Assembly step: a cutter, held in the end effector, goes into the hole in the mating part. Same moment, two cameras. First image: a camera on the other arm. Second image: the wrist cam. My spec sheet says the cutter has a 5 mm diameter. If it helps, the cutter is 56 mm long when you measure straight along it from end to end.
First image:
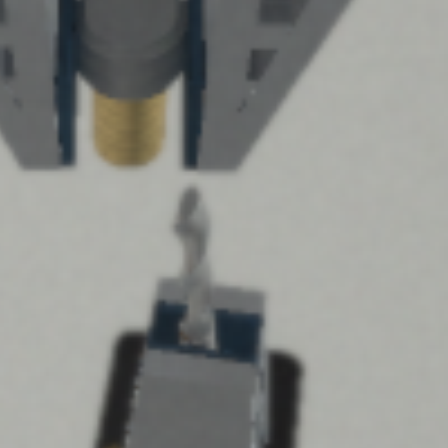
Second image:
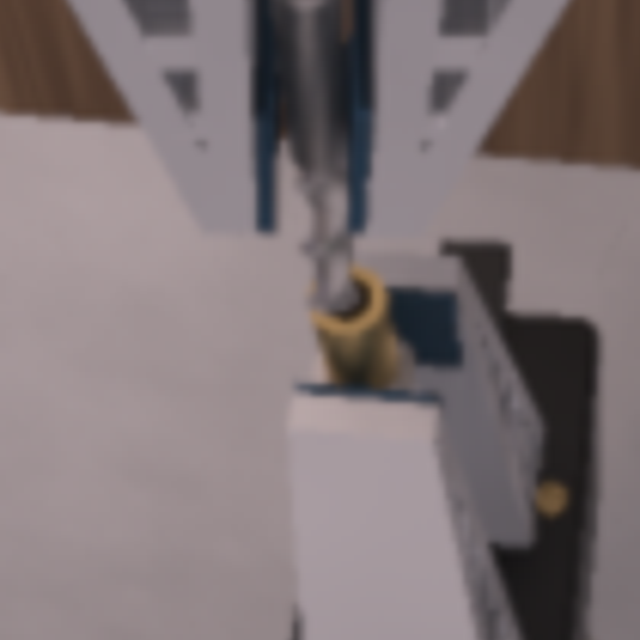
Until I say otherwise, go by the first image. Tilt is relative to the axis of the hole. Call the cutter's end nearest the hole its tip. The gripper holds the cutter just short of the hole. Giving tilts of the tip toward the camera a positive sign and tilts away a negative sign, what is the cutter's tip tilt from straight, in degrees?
-6°
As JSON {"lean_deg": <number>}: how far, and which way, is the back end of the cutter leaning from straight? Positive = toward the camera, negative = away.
{"lean_deg": 6}
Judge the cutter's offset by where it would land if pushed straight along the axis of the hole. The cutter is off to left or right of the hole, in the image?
Right
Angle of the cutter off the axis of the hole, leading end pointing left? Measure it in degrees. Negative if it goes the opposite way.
5
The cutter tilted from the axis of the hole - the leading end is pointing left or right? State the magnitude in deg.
left, 5°
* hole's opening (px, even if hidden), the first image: (128, 138)
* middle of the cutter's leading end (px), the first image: (188, 201)
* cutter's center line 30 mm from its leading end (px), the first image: (197, 324)
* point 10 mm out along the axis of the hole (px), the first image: (127, 181)
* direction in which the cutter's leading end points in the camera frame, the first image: [-0.17, -0.57, -0.81]
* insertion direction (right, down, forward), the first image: [-0.09, -0.47, -0.88]
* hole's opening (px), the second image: (346, 298)
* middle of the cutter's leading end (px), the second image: (330, 302)
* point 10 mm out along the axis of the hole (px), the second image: (334, 249)
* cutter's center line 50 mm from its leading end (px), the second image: (308, 19)
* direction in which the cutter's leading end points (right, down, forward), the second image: [0.14, 0.40, 0.91]
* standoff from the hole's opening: 12.7 mm
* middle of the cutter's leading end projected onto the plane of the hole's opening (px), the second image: (346, 362)
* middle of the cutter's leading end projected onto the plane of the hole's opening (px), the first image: (194, 147)
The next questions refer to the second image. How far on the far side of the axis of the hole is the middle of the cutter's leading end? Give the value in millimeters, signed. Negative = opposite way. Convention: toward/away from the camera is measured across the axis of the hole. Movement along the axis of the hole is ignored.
-7.4
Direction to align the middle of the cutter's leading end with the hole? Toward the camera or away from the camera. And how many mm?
away, 7.4 mm
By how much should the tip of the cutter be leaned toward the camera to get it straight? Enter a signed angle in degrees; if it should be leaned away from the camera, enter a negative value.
7°
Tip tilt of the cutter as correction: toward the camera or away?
As correction, the tip should be tilted 7° toward the camera.
